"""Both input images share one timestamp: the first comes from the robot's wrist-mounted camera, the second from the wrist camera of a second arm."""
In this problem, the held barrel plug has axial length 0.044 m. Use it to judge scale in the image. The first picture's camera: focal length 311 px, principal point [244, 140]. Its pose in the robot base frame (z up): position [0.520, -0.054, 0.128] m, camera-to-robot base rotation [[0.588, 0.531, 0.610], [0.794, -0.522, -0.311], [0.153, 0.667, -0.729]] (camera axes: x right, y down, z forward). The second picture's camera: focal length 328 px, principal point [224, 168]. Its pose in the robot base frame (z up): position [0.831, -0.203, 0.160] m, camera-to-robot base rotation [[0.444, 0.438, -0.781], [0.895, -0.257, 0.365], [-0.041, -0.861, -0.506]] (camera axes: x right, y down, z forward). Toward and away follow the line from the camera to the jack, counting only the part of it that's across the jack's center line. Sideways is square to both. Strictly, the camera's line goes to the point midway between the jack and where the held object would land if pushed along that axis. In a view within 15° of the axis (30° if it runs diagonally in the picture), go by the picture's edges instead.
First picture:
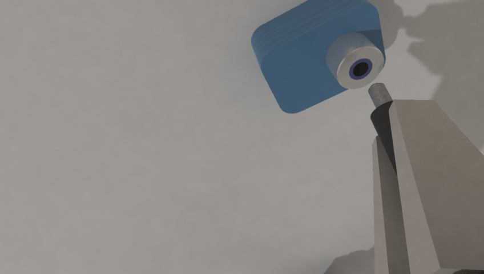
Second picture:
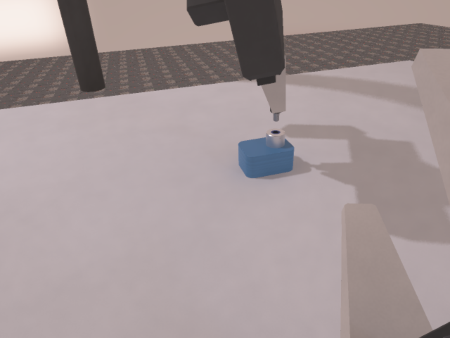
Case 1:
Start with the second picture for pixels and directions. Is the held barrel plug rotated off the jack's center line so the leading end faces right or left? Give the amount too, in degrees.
right, 1°

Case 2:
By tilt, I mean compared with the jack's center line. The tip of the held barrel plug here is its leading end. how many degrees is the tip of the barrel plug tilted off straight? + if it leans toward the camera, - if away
-13°

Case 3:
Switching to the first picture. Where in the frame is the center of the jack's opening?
[360, 69]

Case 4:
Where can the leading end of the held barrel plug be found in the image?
[375, 86]

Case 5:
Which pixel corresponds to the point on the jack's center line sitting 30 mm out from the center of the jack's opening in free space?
[403, 120]

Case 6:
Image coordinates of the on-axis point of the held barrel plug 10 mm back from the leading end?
[386, 109]

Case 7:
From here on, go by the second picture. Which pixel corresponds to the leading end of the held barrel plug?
[276, 120]

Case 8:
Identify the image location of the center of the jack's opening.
[275, 132]

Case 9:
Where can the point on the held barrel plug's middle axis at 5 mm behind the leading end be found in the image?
[276, 115]

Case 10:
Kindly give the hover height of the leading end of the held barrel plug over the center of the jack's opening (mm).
11.6 mm

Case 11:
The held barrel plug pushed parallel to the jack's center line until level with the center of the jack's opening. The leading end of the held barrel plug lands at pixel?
[275, 132]

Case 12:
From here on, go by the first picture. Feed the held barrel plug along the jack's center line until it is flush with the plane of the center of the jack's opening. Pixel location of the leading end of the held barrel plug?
[360, 69]
